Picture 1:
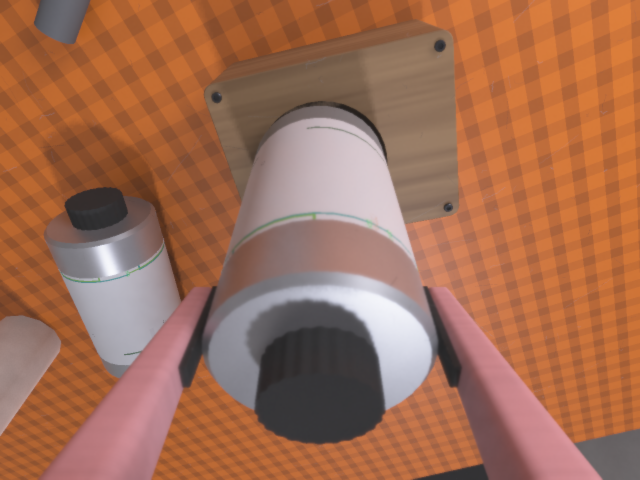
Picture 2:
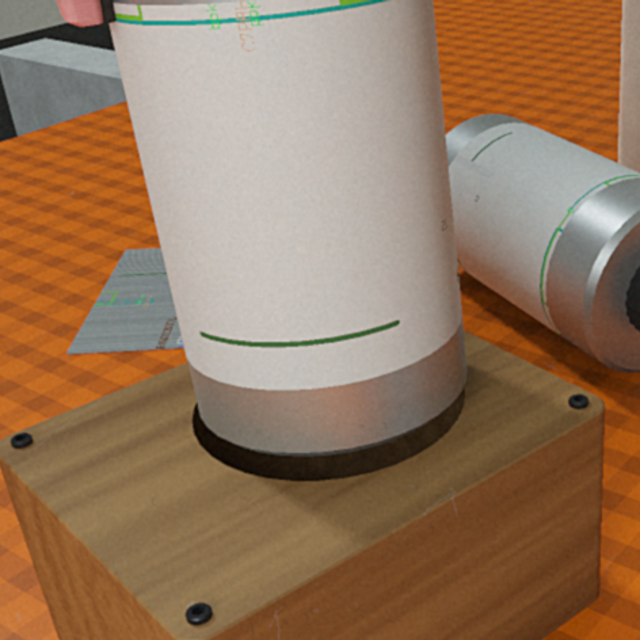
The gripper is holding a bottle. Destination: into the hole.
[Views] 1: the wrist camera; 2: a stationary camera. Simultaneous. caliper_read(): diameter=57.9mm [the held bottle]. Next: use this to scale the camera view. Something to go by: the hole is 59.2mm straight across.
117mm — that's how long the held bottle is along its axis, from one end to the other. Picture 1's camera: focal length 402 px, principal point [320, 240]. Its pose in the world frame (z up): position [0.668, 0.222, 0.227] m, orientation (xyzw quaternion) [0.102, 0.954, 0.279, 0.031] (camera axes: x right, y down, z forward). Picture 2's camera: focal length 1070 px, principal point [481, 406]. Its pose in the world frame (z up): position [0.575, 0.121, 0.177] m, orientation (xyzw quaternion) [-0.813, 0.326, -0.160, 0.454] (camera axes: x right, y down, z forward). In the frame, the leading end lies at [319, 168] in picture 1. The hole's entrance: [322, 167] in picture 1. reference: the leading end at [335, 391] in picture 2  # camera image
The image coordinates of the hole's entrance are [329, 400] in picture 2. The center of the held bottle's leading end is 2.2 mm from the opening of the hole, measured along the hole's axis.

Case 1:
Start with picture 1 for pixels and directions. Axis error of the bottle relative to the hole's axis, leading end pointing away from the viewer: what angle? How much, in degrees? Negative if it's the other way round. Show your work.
Leading end at [319, 168]
50 mm back along its center line: [319, 232]
If it were straight, that would be at [319, 223]
The difference has a component of 9.3 px away from the viewer
At about 2.44 px/mm, that's 9.3 / 2.44 = 3.8 mm
Its tail end leans asin(3.8 / 50) = 4° that way, so its leading end points toward the viewer
Answer: -4
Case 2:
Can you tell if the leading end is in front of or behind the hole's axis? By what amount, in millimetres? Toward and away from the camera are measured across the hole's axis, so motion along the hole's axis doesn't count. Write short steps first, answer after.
Picture 1: leading end at [319, 168], hole at [322, 167]
Picture 2: leading end at [335, 391], hole at [329, 400]
Let g be the gap along the axis, d the offset away from picture 1's camera, and s the offset to the right in picture 1
s ≈ -1.3 mm
In picture 1 it looks 0.3 mm out along the axis: 0.38 g + 0.92 d + 0.01 s = 0.3
In picture 2 it looks 1.9 mm out along the axis: 0.85 g + 0.49 d - 0.18 s = 1.9
Solving: g = 2.3 mm, d = -0.6 mm
Answer: In front, 0.6 mm
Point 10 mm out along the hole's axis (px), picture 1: [322, 176]
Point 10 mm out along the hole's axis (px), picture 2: [324, 361]
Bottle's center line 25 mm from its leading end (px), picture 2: [318, 284]
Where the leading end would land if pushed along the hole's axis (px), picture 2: [336, 399]
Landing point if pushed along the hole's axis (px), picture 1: [319, 166]
